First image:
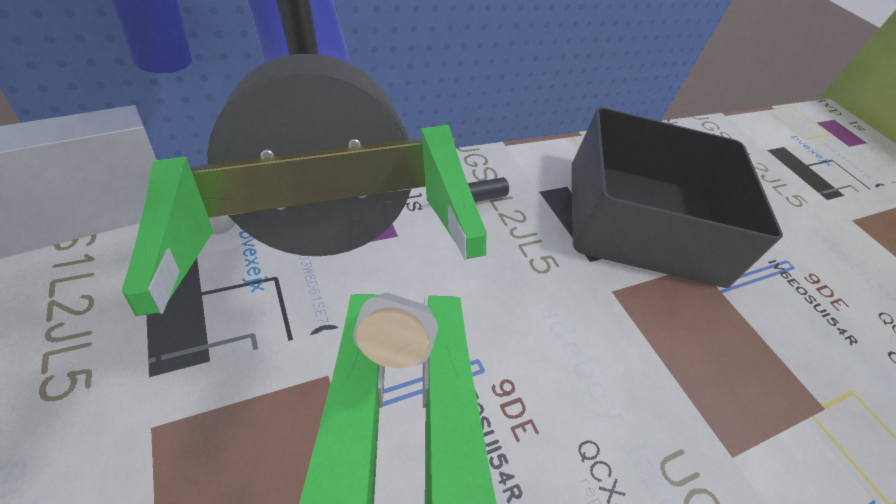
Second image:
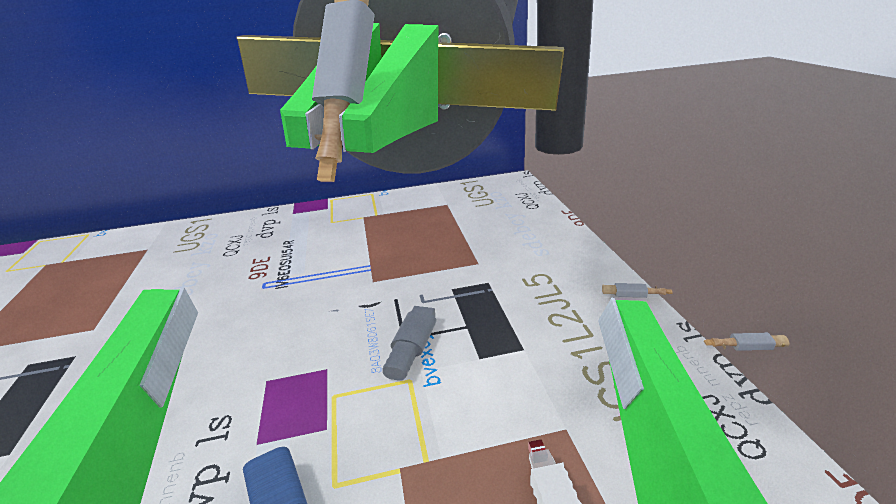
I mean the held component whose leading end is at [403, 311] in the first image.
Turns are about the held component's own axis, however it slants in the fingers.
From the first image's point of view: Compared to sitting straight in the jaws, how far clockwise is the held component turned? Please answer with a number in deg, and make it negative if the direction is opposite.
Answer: 16
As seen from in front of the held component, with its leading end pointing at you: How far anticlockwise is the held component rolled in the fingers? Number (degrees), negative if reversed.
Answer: 16
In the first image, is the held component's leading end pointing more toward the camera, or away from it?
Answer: away
